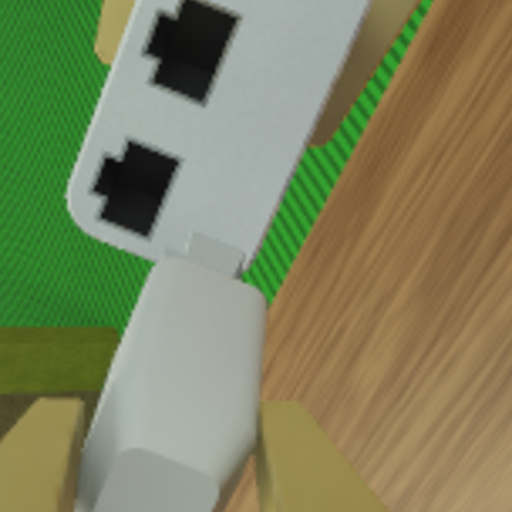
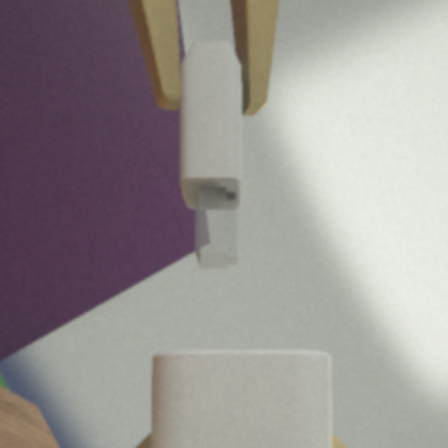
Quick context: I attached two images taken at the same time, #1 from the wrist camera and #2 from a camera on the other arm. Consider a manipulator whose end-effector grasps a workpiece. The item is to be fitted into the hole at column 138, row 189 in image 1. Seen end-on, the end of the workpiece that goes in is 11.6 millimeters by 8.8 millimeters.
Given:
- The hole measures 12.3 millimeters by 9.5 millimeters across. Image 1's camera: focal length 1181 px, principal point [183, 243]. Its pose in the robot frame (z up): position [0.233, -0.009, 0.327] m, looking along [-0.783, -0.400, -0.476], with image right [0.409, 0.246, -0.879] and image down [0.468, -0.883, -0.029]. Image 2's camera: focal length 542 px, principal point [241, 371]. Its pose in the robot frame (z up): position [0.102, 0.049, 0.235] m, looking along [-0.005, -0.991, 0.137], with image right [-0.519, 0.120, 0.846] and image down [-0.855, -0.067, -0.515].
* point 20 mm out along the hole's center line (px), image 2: [262, 280]
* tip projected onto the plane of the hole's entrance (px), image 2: [212, 368]
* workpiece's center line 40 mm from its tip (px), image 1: [160, 467]
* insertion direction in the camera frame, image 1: [0.11, -0.38, 0.92]
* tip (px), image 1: [201, 280]
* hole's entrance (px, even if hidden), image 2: [262, 369]
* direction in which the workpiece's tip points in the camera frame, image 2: [0.01, 1.00, -0.07]
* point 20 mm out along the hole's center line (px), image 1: [115, 245]
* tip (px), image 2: [212, 262]
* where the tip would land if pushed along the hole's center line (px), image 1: [217, 209]
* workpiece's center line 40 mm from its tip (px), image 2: [212, 89]
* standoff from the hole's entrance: 24 mm

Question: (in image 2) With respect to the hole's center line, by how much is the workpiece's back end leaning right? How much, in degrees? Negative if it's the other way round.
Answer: 0

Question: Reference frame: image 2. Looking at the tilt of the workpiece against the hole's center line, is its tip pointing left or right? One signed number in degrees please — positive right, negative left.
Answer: 0

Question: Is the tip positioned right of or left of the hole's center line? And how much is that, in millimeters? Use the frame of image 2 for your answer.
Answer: left, 11 mm

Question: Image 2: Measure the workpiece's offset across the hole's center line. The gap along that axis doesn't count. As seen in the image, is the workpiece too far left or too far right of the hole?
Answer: Too far left

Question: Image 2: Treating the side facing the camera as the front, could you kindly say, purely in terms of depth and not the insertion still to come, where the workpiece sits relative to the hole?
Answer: In front of it

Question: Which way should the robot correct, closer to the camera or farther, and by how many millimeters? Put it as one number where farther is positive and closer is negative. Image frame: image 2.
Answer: +2 mm
